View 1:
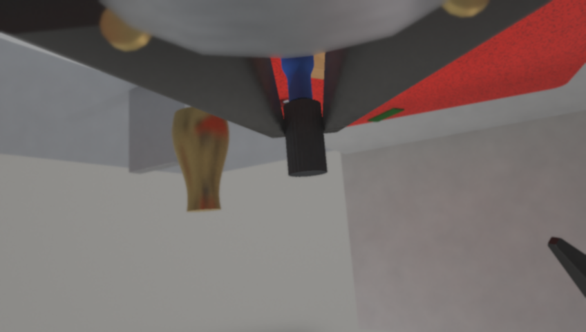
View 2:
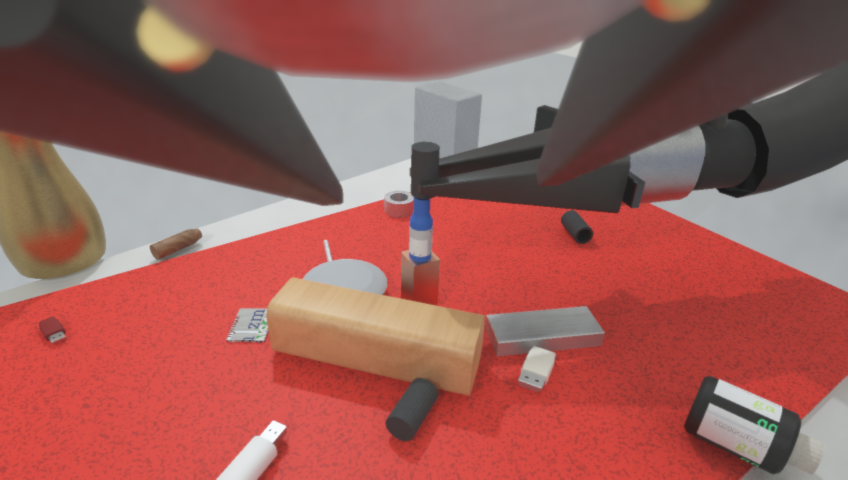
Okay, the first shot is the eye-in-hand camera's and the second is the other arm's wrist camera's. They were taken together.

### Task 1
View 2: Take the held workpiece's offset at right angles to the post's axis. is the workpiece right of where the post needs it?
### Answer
yes
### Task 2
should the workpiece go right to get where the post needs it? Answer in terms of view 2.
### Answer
no
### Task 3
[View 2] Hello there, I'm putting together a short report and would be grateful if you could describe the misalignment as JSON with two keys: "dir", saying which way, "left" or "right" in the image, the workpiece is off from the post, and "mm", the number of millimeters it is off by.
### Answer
{"dir": "right", "mm": 1.2}
